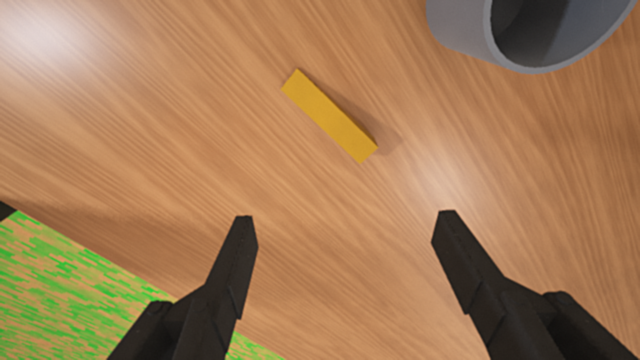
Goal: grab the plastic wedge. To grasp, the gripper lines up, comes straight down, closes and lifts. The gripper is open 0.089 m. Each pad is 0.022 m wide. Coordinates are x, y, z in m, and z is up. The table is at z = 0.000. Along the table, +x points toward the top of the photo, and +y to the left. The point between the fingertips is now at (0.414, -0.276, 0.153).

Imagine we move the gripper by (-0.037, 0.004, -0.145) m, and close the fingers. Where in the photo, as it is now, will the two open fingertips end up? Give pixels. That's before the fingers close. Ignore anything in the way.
(283, 159) and (371, 156)

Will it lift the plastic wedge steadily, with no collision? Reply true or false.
false
